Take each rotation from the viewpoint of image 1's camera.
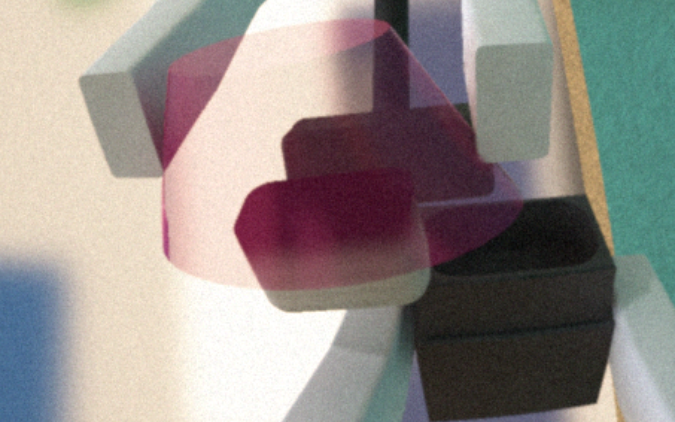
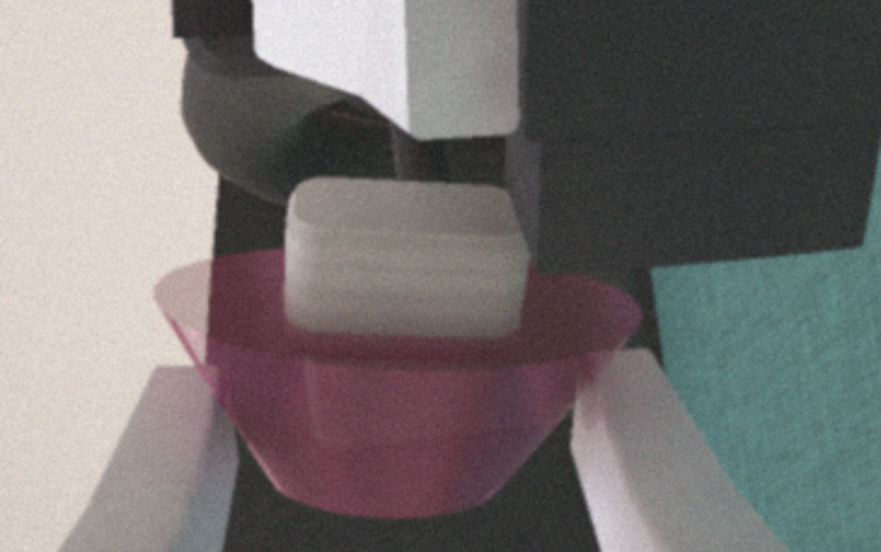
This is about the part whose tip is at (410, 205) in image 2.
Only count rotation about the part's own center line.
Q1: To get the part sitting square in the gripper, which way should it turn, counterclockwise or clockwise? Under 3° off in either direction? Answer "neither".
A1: neither
